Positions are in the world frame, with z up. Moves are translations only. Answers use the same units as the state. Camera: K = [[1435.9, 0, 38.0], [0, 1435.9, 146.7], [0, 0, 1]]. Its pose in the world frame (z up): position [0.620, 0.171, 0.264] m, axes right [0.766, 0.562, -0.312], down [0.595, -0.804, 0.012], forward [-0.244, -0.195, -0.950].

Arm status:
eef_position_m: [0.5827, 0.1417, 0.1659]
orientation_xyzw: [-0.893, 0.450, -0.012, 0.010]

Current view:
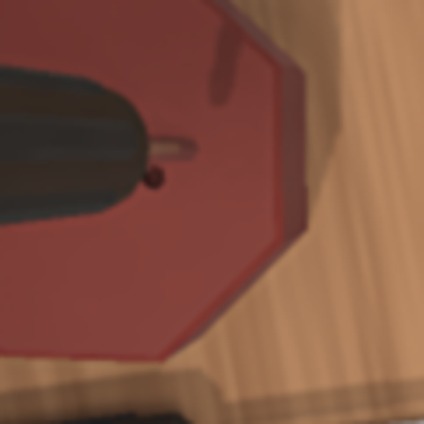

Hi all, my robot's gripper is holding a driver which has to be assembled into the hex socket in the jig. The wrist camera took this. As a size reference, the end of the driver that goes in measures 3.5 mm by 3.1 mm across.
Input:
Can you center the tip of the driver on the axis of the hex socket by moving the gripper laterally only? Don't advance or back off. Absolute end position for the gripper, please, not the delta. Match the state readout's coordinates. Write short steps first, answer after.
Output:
Now at [0.5827, 0.1417, 0.1659]
Move by [-0.0034, -0.0079, 0.0000]
x: 0.5827 - 0.0034 = 0.5793
y: 0.1417 - 0.0079 = 0.1338
z: 0.1659 + 0.0000 = 0.1659
Final answer: [0.5793, 0.1338, 0.1659]

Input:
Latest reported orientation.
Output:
[-0.893, 0.450, -0.012, 0.010]
